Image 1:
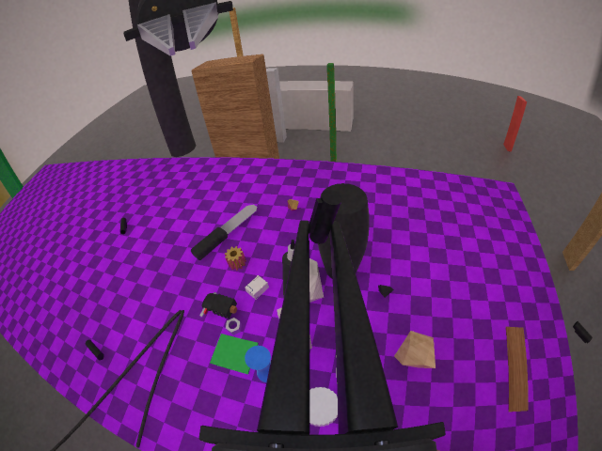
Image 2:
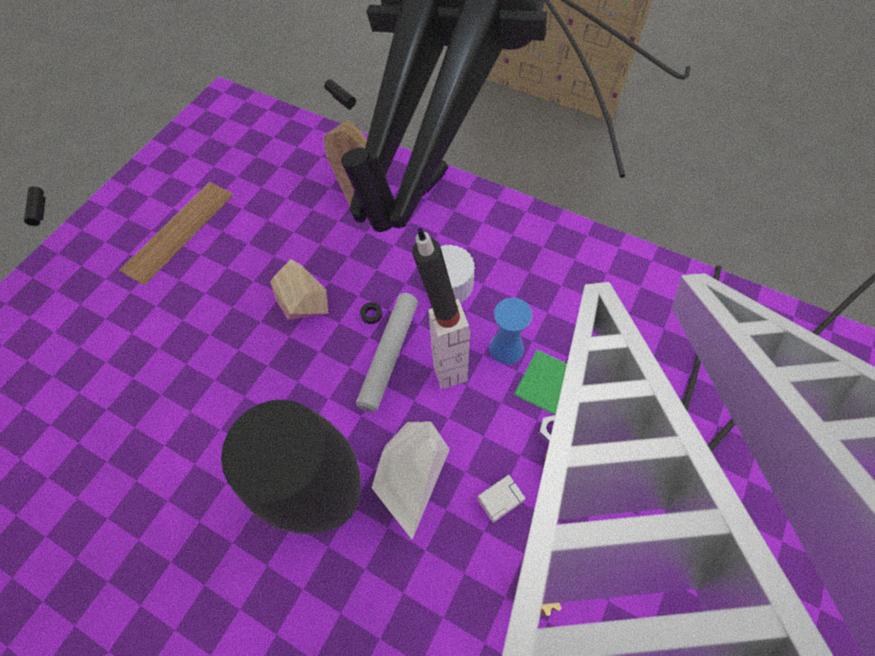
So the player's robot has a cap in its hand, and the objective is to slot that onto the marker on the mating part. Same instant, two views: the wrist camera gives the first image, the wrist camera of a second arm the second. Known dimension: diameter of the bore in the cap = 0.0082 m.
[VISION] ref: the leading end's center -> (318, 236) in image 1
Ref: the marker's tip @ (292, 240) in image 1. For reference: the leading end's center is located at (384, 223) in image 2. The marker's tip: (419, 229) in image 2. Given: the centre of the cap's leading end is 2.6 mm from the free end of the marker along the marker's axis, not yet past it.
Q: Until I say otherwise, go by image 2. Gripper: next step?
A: Swing the cap's tail end 11° toward the camera, pivoting on its leading end. Shift the cap 13 mm right and 8 mm toward the camera. Then guide it straight on.
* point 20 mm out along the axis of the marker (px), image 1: (293, 215)
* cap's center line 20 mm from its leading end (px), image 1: (325, 215)
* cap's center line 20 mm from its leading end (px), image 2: (367, 186)
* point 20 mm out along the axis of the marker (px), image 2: (410, 199)
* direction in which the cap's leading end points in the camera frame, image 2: [0.24, 0.57, 0.79]
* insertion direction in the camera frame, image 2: [0.16, 0.42, 0.89]
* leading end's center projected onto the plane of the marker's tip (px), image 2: (385, 226)
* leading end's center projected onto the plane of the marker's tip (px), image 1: (317, 240)
